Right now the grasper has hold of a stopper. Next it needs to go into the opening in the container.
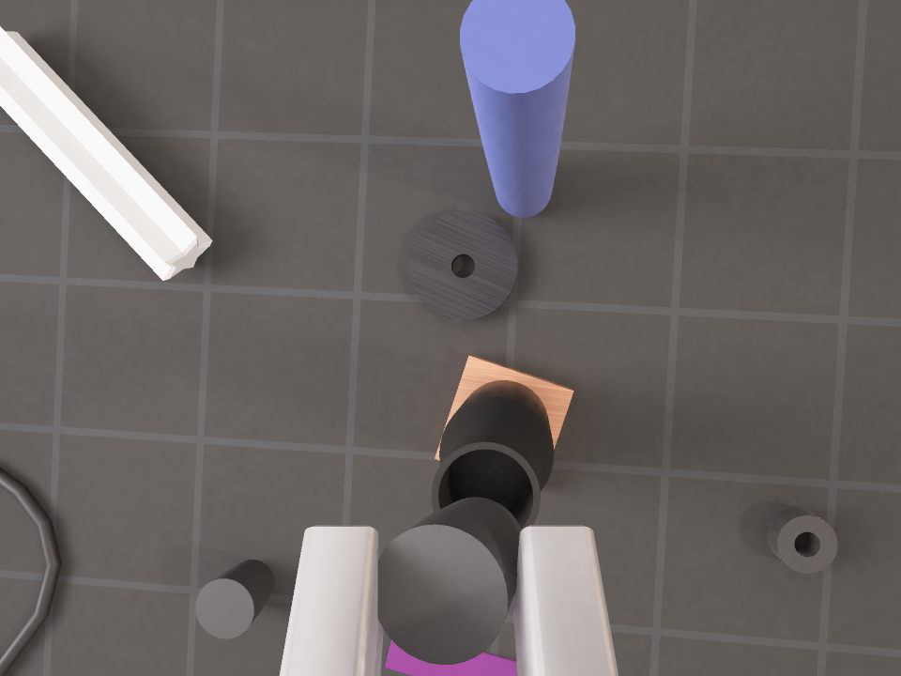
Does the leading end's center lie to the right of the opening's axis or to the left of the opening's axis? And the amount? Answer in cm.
0.0 cm
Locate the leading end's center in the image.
(477, 544)
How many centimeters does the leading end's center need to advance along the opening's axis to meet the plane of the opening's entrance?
Hard to tell when looking along the axis: roughly 0.8 to 2.5 cm. A side view would settle it.
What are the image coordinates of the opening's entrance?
(485, 496)
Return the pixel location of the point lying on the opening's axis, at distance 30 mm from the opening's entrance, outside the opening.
(475, 537)
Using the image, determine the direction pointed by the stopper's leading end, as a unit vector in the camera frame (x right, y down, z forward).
[0.24, -0.01, 0.97]
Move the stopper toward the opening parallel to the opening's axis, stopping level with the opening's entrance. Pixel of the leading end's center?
(484, 516)
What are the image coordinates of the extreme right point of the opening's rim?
(533, 497)
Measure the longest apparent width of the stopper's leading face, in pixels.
97
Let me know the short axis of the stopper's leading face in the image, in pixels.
90
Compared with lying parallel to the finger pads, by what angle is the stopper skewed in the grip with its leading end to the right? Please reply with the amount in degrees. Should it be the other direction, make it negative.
14.0
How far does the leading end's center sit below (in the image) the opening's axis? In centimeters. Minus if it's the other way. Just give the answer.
0.4
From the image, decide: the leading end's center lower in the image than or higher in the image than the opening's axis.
lower
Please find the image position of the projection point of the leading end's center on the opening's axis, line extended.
(479, 521)
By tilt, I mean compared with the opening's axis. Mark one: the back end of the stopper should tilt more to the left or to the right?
right
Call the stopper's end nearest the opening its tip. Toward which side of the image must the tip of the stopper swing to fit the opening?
Left
